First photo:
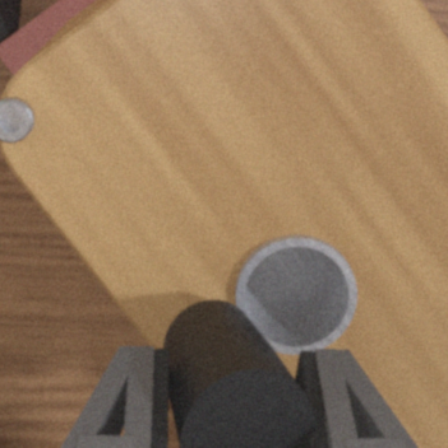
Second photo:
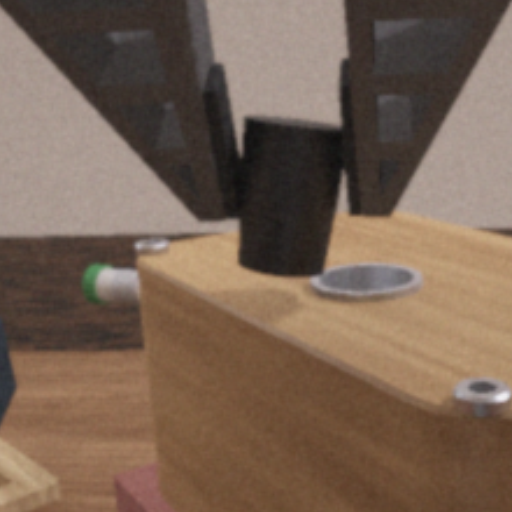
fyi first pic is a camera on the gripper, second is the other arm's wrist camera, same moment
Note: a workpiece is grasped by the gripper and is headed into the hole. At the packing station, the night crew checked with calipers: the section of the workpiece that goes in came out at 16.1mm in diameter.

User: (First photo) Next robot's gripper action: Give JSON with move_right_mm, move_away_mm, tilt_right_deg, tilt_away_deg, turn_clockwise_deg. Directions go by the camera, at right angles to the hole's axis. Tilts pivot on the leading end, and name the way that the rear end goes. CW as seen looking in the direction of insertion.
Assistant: {"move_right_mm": 14.5, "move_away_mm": -2.9, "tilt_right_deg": -10, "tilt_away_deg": 1, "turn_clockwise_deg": 0}
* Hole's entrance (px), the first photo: (296, 296)
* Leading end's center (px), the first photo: (209, 345)
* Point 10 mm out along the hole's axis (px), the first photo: (307, 330)
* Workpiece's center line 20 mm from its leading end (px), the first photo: (242, 420)
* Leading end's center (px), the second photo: (281, 267)
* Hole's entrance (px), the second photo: (366, 277)
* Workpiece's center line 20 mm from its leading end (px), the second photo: (294, 145)
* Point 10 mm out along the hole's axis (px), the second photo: (364, 220)
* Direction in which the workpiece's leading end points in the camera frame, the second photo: [-0.12, 0.97, 0.20]
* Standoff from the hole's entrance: 3.8 mm
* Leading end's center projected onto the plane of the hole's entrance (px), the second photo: (282, 289)
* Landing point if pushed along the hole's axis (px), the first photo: (208, 332)

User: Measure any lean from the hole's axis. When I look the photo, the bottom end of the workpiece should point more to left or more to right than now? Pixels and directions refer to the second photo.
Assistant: right

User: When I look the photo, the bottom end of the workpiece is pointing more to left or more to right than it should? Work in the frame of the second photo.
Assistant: left

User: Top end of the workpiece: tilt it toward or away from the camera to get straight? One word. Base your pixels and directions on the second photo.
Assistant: toward

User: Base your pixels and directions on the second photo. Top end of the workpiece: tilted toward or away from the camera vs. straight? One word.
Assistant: away
